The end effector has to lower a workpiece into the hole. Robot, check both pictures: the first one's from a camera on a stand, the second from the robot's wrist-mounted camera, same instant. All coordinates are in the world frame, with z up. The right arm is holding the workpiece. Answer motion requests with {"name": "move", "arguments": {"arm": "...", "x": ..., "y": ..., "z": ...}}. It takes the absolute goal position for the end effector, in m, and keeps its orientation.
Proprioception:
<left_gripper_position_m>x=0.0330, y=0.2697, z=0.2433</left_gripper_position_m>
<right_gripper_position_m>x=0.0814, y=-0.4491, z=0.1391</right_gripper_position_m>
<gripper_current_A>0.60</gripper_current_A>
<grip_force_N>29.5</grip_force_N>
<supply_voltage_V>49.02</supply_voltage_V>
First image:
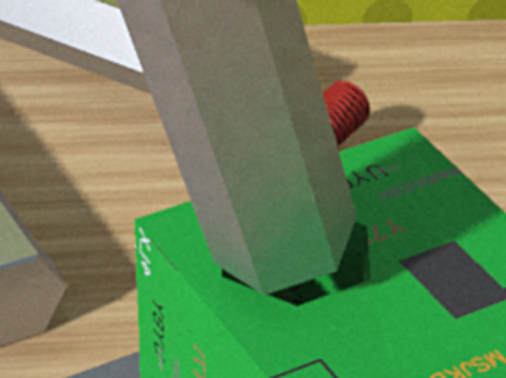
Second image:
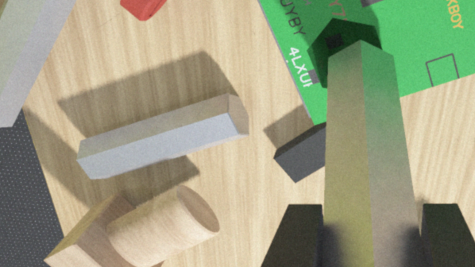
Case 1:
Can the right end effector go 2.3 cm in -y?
{"name": "move", "arguments": {"arm": "right", "x": 0.0814, "y": -0.4721, "z": 0.1391}}
